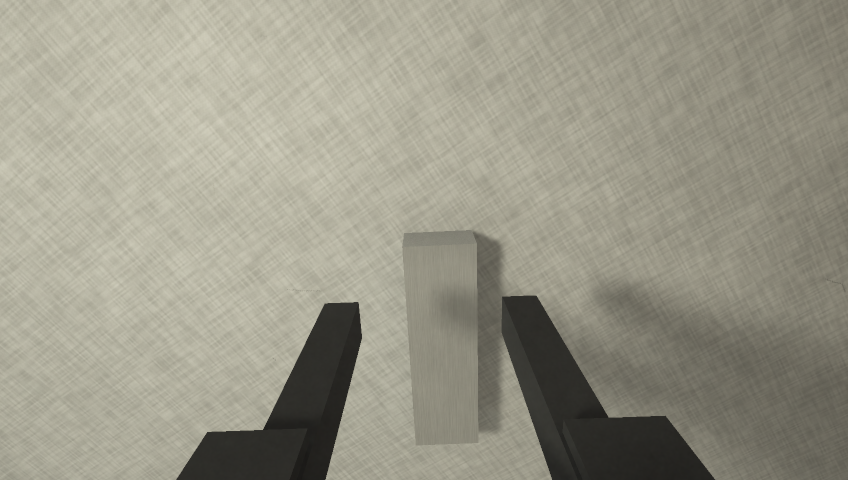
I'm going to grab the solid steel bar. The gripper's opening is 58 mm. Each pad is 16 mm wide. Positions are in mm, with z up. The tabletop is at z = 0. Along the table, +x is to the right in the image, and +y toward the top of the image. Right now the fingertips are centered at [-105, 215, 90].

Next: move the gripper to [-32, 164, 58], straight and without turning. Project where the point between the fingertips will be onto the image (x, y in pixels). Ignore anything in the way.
[567, 371]

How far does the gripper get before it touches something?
All the way

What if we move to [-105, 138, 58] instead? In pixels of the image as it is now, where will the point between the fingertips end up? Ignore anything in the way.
[429, 412]

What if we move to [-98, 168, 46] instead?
[441, 352]

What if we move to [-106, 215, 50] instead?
[427, 277]

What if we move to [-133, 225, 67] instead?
[369, 271]
